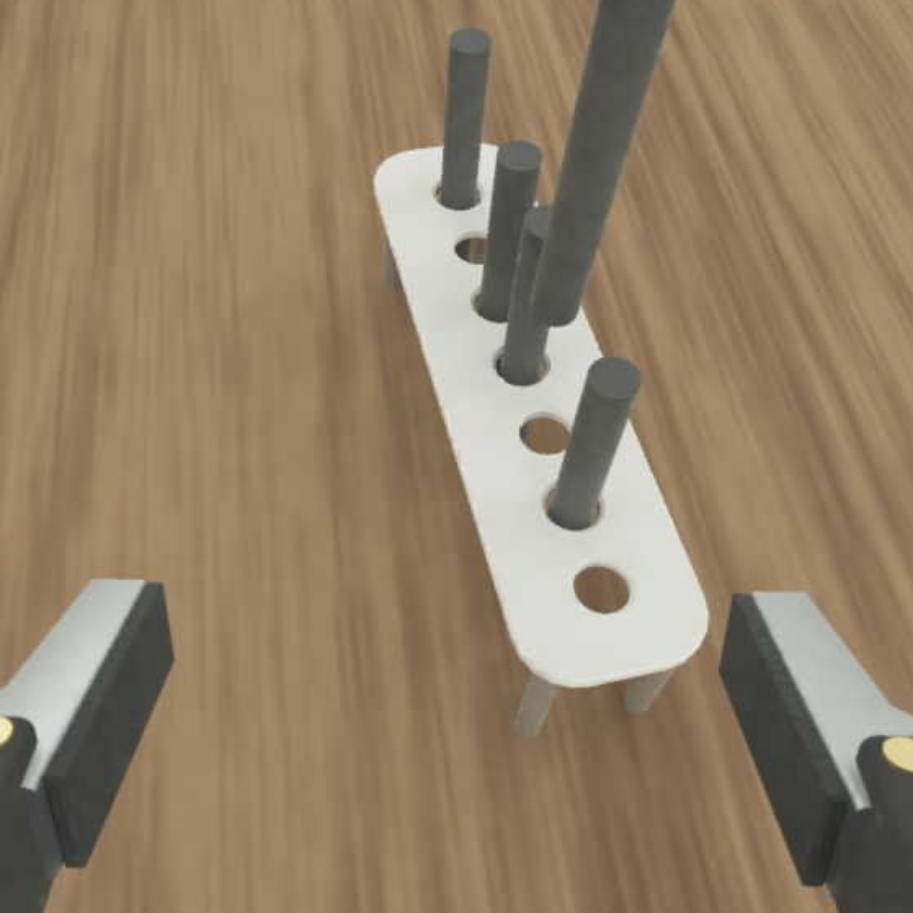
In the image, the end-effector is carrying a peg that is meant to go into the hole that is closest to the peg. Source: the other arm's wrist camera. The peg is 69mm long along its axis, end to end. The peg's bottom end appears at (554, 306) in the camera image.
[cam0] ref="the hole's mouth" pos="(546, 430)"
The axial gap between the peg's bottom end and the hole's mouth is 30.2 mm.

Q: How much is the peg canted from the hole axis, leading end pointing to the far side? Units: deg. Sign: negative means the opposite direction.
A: 8
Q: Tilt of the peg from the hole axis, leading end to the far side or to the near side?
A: Far side
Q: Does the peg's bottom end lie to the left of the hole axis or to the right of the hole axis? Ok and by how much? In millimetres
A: 3 mm left
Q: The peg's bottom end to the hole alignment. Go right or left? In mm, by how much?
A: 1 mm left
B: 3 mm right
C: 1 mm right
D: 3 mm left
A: B
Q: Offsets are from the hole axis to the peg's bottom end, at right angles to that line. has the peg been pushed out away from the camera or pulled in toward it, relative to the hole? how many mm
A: pushed out away from the camera, 1 mm
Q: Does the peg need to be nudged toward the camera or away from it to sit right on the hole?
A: Toward it
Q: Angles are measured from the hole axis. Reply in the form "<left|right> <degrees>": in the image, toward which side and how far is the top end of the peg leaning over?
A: right 2
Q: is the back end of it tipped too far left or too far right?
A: right
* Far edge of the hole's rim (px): (550, 410)
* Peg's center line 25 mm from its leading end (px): (584, 194)
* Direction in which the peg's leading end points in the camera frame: [-0.04, 0.38, 0.92]
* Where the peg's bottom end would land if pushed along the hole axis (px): (529, 421)
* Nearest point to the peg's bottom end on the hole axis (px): (574, 316)
